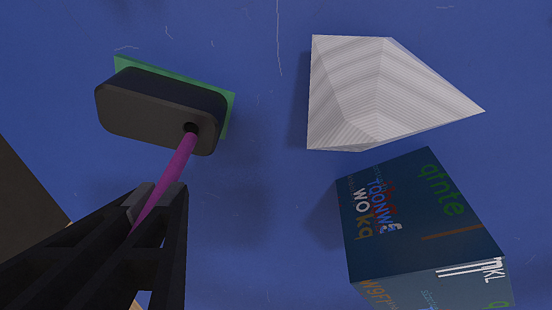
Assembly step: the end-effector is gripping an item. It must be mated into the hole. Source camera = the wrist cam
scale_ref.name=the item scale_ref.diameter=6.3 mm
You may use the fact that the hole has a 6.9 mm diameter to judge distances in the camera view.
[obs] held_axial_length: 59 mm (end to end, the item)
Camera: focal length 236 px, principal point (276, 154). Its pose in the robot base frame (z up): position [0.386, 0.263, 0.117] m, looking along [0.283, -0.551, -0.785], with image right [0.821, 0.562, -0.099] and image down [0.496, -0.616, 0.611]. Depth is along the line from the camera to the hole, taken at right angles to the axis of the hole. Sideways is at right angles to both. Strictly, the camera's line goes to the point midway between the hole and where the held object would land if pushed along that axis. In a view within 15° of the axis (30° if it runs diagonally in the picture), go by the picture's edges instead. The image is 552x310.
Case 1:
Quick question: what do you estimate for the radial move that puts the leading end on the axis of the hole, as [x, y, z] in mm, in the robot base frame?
[-2.0, 3.3, 0.1]
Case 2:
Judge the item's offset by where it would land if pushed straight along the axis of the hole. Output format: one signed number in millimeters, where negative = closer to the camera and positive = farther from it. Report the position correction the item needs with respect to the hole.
-3.3
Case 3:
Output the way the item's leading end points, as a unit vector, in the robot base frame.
[-0.08, -0.02, -1.00]
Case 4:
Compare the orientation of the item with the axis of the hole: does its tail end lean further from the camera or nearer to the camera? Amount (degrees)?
0°
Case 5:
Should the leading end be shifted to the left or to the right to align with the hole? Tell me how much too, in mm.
left, 2.0 mm
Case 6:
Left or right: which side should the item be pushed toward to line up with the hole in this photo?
left
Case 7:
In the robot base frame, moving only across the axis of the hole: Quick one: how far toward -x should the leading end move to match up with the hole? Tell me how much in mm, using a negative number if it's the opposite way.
2.0
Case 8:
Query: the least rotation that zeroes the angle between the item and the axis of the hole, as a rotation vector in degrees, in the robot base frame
[0, 0, 0]
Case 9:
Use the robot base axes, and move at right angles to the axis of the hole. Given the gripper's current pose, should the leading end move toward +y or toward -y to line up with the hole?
+y
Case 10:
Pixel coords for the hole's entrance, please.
(191, 129)
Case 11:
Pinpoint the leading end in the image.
(191, 137)
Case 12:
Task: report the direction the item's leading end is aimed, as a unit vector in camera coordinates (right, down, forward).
[0.02, -0.63, 0.77]
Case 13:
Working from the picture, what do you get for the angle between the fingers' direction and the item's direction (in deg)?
12°
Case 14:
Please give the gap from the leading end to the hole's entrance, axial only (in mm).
1.6 mm
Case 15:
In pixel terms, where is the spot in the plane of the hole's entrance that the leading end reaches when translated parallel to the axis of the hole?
(192, 135)
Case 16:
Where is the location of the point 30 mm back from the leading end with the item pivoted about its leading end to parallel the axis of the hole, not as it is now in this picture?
(167, 182)
